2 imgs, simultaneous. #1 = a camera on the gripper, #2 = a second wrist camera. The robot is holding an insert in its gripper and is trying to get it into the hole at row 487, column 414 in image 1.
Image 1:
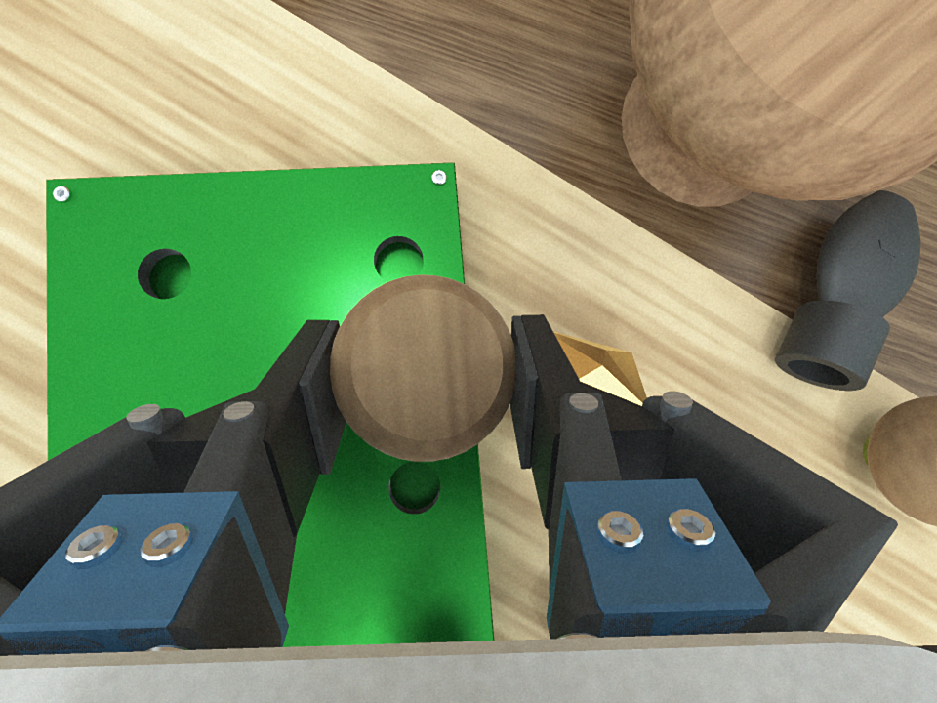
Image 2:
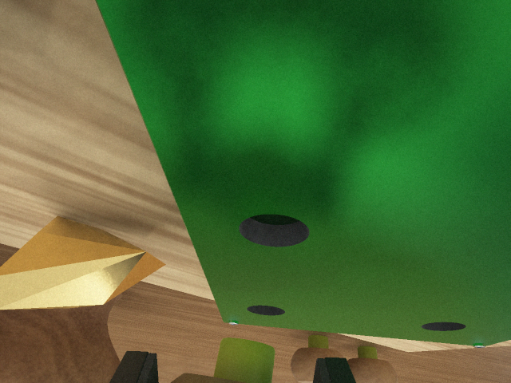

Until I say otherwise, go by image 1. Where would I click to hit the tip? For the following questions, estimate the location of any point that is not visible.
(420, 371)

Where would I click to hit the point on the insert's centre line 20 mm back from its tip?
(425, 367)

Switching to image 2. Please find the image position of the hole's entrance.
(273, 231)

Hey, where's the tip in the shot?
(248, 344)

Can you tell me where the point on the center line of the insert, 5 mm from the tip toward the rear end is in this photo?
(245, 364)

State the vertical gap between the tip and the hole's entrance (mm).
18.2

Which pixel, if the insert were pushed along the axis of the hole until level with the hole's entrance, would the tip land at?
(254, 280)

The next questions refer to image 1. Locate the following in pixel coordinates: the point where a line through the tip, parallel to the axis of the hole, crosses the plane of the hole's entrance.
(421, 374)

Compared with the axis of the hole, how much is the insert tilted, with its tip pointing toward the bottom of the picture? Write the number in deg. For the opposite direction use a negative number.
+0.5

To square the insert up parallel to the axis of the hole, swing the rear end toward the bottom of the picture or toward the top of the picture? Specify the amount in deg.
0.5° down

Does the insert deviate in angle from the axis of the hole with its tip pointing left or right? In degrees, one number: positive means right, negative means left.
-4.2

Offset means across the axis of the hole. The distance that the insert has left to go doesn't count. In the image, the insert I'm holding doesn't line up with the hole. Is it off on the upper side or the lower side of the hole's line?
upper

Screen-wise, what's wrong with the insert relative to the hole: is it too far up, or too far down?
It's too far up on the screen.
